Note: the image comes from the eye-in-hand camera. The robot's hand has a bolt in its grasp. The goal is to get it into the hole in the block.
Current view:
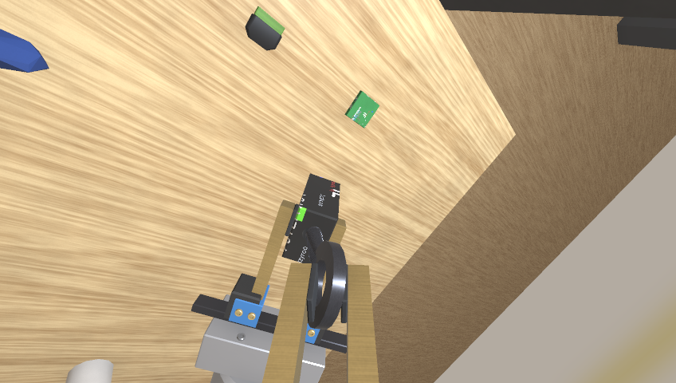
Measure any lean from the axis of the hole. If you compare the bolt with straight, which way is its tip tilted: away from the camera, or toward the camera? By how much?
Away from the camera, 3 degrees
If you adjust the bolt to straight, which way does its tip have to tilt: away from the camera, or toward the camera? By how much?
Toward the camera, 3 degrees
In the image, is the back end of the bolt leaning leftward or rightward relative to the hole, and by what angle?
Rightward, 12°
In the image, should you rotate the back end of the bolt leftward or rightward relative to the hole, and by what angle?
Leftward, 12°
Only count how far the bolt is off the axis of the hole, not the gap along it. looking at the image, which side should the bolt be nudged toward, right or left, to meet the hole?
left
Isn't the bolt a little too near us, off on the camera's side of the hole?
Yes
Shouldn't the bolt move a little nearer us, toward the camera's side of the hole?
No
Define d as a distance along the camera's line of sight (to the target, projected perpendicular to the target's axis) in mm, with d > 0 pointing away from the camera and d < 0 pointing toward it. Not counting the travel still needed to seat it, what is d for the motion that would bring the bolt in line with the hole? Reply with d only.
4.9
